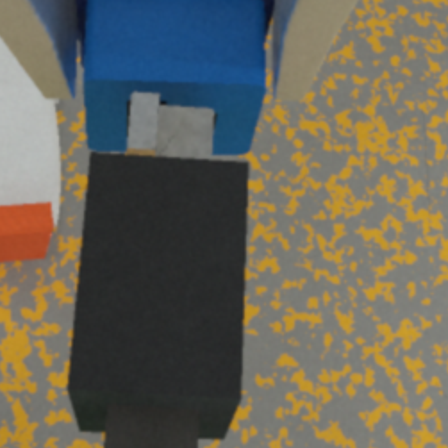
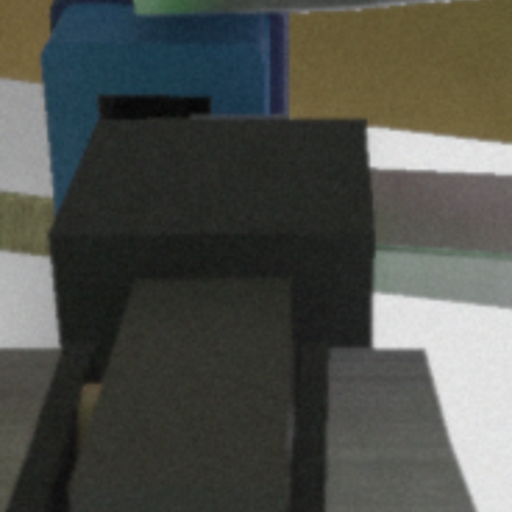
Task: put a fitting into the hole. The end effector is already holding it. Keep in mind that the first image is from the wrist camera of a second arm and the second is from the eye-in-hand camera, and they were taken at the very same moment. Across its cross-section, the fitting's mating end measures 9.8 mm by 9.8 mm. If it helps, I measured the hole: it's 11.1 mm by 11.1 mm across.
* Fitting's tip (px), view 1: (172, 111)
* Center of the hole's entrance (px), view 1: (171, 120)
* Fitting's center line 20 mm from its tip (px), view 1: (162, 270)
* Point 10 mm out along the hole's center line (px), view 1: (170, 192)
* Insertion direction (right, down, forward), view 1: [0.01, -0.91, 0.41]
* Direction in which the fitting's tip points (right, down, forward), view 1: [0.05, -0.91, 0.42]
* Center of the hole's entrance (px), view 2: (156, 147)
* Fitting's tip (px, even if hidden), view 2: (242, 158)
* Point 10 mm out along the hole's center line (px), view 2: (144, 189)
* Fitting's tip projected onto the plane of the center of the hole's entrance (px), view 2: (244, 146)
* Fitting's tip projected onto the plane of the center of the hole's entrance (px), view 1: (173, 89)
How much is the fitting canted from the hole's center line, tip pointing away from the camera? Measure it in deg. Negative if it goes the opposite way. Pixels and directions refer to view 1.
1
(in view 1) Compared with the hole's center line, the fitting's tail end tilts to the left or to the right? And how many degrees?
3 degrees left
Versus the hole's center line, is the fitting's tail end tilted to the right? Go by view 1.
No
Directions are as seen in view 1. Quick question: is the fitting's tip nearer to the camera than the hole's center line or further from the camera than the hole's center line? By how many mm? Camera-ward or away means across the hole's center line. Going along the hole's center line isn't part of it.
9.1 mm nearer
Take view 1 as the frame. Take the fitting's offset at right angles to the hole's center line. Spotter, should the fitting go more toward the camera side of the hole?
No
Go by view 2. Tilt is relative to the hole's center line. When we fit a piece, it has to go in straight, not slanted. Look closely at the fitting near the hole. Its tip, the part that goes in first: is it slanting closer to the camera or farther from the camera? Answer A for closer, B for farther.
B
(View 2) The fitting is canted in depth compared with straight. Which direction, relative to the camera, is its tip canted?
Away from the camera
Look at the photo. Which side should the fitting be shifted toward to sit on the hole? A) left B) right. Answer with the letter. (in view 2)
A
